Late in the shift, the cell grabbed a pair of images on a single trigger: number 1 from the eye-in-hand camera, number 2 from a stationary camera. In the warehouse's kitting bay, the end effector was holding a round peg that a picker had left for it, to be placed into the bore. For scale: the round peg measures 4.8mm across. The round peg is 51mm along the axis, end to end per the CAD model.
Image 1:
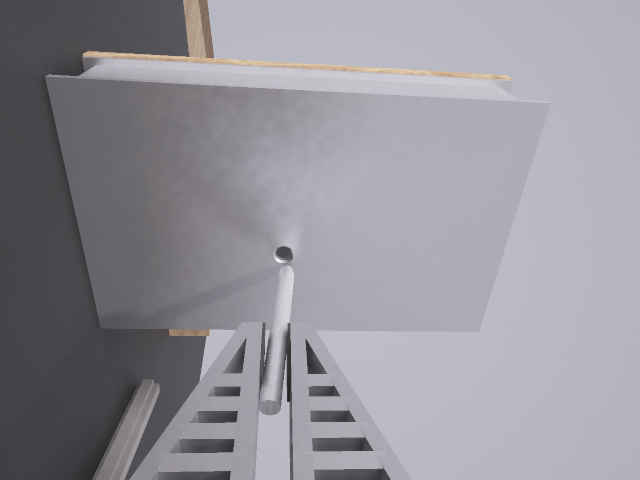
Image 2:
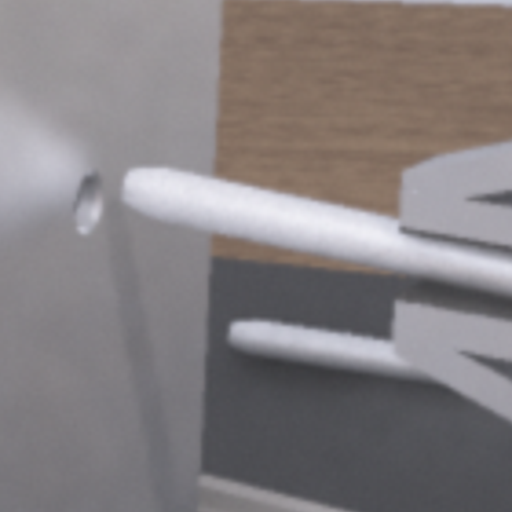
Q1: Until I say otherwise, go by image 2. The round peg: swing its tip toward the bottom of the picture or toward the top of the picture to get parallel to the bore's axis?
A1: down
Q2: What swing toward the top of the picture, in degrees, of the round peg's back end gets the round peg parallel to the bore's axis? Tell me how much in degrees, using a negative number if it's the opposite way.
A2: 4
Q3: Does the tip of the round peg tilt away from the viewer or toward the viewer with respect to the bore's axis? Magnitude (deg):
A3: toward, 1 degree
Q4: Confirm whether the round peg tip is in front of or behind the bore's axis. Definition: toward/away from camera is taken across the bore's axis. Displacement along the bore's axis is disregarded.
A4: behind
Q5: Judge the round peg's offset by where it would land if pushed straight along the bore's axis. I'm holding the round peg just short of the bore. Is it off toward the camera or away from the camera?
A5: It's off away from the camera.
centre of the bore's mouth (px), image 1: (283, 254)
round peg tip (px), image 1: (286, 269)
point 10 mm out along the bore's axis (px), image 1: (283, 273)
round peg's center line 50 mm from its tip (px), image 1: (269, 404)
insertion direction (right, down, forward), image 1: [-0.06, -0.52, 0.85]
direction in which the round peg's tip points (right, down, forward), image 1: [0.01, -0.52, 0.86]
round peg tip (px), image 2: (130, 186)
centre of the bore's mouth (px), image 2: (89, 201)
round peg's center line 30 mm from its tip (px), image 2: (433, 254)
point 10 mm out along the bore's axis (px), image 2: (188, 216)
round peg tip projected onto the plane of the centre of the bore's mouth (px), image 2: (106, 183)
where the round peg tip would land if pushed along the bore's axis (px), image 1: (286, 265)
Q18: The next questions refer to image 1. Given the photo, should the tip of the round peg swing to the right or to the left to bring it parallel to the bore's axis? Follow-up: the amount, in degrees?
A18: left, 4 degrees
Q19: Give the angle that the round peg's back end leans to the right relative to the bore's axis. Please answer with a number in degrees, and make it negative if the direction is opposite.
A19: -4
